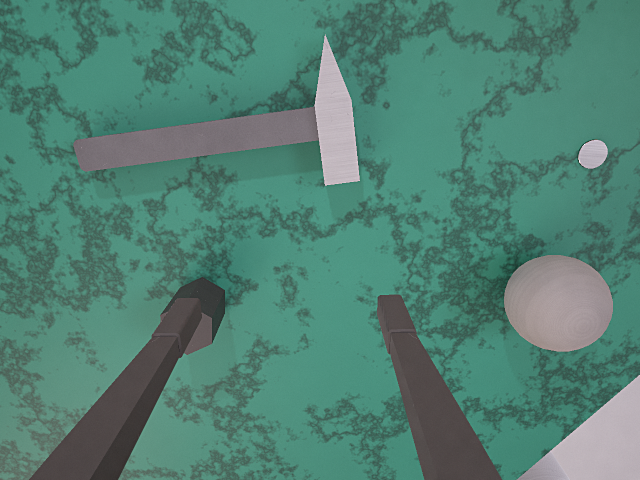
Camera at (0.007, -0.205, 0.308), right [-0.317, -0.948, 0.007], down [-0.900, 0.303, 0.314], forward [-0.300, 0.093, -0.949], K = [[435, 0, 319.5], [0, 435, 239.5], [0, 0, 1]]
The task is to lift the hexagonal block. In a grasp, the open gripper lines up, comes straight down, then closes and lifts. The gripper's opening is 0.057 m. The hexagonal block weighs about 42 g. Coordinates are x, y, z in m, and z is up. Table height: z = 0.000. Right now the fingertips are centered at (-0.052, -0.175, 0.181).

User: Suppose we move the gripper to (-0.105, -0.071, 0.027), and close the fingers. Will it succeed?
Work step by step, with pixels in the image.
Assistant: Open fingertips: (150, 314) and (229, 313)
Their height above the table: 0.027 m
Way in: clear.
The fingers overlap it by 0.018 m from their tips.
Width at the pads: 0.034 m
Once gripped, the pads press on it head-on.
Weight: about 42 g
Center of mass: (195, 314), 0.002 m horizontally from the middle of where it's gripped
The pads can hold that.
Answer: Yes.

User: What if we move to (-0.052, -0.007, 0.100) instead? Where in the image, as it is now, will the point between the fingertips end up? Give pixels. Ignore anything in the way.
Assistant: (3, 328)

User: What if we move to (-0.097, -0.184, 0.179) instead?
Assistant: (354, 406)

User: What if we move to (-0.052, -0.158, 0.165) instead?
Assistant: (246, 300)

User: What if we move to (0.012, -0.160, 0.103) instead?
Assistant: (221, 118)
